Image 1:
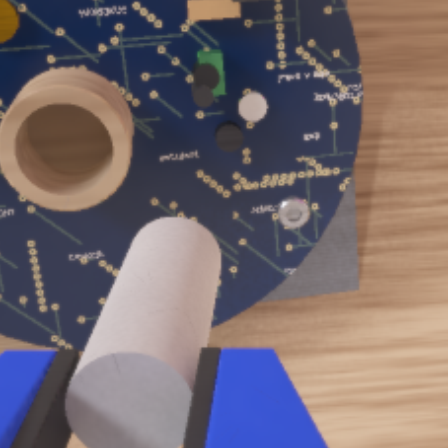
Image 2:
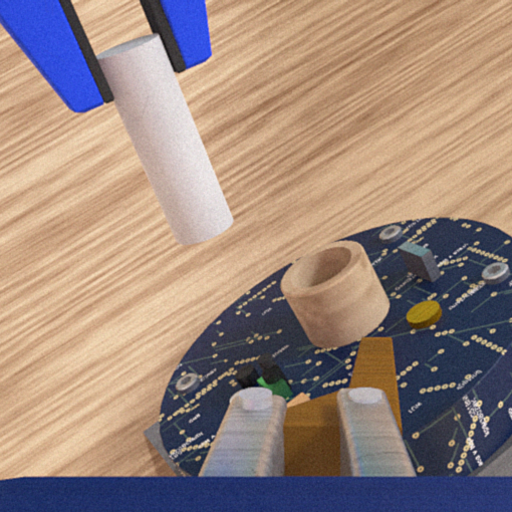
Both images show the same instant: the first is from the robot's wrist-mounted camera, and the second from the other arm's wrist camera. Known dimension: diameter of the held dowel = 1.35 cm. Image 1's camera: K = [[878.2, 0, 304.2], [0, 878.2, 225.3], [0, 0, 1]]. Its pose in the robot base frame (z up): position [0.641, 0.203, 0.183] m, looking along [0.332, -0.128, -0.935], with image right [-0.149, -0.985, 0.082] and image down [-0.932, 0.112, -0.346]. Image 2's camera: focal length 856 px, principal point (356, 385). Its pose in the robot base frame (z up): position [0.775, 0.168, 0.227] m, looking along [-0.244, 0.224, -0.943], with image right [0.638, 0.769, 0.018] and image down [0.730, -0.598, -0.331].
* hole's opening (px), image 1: (64, 150)
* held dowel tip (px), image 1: (175, 259)
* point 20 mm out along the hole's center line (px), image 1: (50, 189)
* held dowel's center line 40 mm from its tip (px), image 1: (131, 407)
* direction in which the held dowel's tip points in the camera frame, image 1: [-0.02, -0.35, 0.94]
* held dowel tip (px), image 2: (204, 229)
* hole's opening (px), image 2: (320, 266)
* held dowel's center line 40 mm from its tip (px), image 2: (127, 48)
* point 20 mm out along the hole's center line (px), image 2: (280, 190)
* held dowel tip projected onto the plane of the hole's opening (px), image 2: (242, 291)
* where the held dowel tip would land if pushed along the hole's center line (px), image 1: (173, 219)
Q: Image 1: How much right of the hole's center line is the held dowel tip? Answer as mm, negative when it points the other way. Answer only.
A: 18
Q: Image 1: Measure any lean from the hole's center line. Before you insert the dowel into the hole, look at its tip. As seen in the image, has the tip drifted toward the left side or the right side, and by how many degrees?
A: The right side, 8 degrees
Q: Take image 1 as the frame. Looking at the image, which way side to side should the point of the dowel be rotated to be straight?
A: Left
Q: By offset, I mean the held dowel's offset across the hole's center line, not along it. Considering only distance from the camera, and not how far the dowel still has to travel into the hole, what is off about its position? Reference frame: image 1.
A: It is too far from the camera
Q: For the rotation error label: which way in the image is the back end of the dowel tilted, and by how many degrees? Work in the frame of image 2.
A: Right, 8°
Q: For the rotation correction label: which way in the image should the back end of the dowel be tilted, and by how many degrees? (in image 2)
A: Left, 8°
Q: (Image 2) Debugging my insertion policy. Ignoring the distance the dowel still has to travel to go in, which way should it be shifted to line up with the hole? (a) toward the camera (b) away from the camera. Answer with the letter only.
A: a
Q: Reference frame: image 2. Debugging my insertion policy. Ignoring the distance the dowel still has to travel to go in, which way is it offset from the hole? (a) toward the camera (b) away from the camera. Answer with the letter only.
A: b
